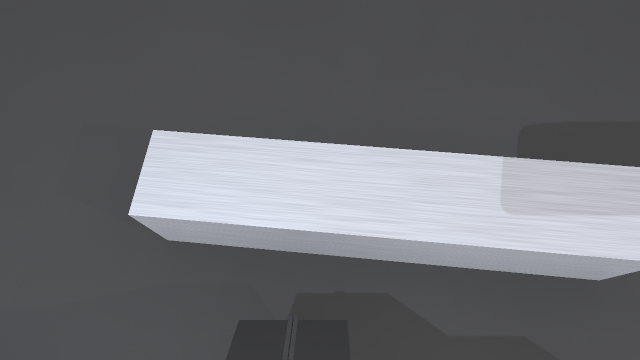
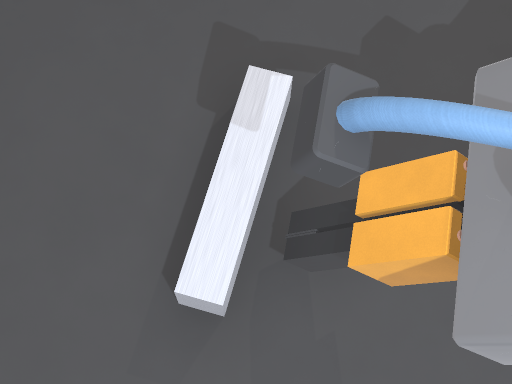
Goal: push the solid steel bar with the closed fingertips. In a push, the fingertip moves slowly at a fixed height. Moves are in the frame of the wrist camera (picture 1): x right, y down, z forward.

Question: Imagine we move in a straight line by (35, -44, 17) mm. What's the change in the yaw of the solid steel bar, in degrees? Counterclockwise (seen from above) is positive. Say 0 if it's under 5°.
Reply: 0
